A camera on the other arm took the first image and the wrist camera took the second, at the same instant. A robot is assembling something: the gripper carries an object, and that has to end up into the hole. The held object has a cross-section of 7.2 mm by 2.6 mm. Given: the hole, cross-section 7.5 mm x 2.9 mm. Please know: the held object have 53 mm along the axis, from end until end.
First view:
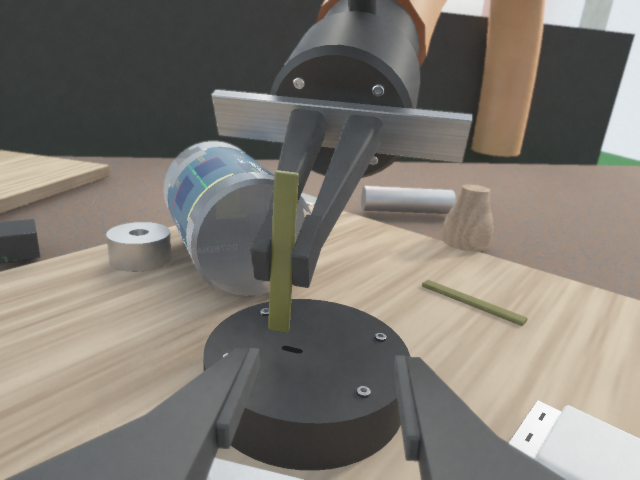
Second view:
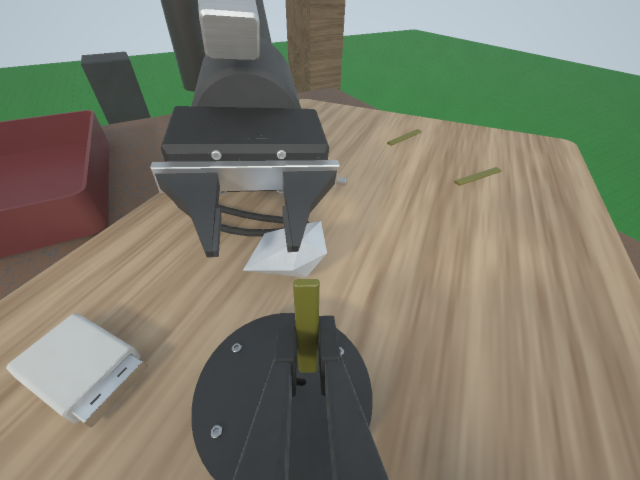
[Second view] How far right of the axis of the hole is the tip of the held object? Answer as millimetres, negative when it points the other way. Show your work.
Tip at (308, 369), hole at (296, 381)
Gap along the axis ≈ 7.8 mm
Pushed straight in, it lands at (308, 377)
Its miss has a component of 11.5 px right
Scale that way ≈ 2.49 px/mm
Offset = 11.5 / 2.49 = 4.6 mm
Answer: 4.6
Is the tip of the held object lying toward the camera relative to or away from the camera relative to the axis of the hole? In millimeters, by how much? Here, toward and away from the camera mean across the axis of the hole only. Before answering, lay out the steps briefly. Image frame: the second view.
The second view: tip at (308, 369), hole at (296, 381)
The first view: tip at (278, 329), hole at (292, 349)
Let g be the gap along the axis, d the offset away from the second view's camera, and s the offset to the right in the second view
s ≈ 4.6 mm
In the second view it looks 3.8 mm out along the axis: 0.37 g + 0.93 d - 0.04 s = 3.8
In the first view it looks 6.2 mm out along the axis: 0.82 g - 0.56 d + 0.1 s = 6.2
Solving: g = 7.8 mm, d = 1.2 mm
Answer: Away, 1.2 mm
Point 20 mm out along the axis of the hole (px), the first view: (295, 297)
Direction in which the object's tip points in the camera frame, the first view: [-0.07, 0.93, 0.37]
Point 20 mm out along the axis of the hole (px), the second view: (295, 358)
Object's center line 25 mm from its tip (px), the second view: (307, 336)
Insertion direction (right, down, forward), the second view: [-0.01, 0.73, 0.68]
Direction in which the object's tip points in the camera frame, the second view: [-0.01, 0.73, 0.68]
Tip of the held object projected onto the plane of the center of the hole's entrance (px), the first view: (277, 349)
